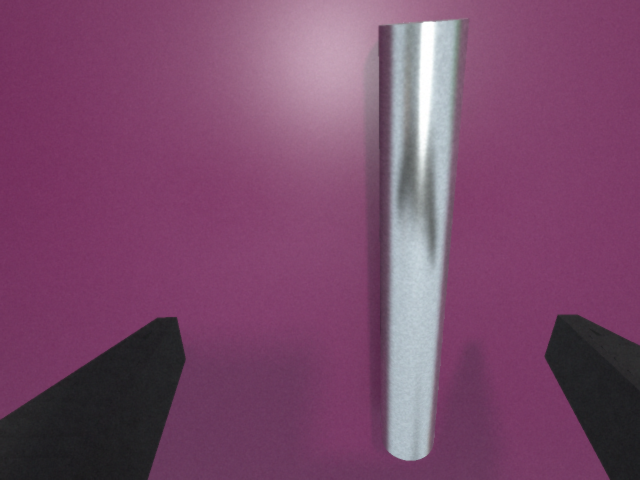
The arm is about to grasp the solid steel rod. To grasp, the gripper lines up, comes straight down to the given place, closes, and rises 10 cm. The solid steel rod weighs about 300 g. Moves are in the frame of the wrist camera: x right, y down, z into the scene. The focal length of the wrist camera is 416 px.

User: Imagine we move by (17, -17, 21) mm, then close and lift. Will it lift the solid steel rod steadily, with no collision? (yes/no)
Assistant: yes

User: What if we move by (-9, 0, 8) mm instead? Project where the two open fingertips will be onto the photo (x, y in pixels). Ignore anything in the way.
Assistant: (159, 331) and (499, 328)

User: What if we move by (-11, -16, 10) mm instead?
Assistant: (151, 269) and (486, 267)

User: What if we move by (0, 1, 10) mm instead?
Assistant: (194, 335) and (530, 333)
